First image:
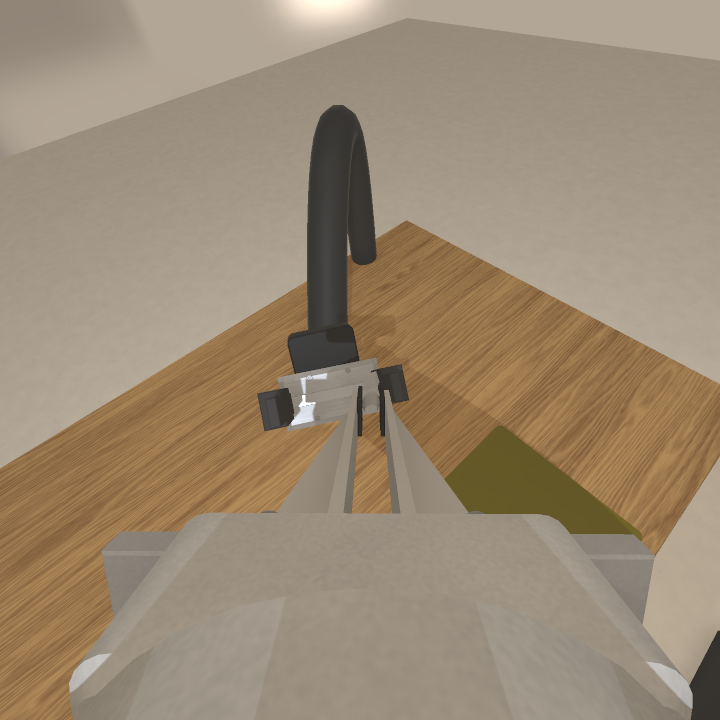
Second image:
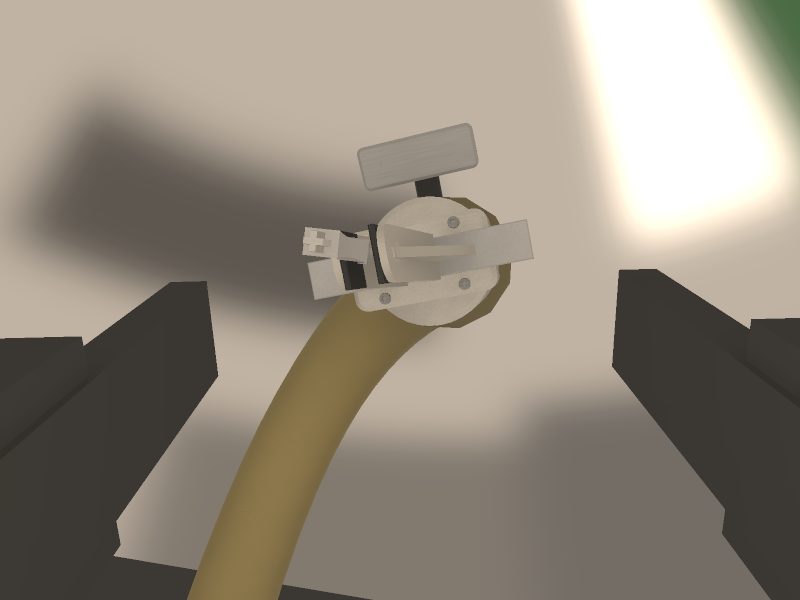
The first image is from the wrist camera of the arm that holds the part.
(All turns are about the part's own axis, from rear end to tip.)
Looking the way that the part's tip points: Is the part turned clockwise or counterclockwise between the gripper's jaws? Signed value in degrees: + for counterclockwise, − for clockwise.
+17
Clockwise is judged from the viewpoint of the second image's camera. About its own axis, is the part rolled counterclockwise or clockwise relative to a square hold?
Clockwise
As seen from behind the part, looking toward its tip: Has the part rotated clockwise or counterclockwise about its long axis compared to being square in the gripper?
Counterclockwise
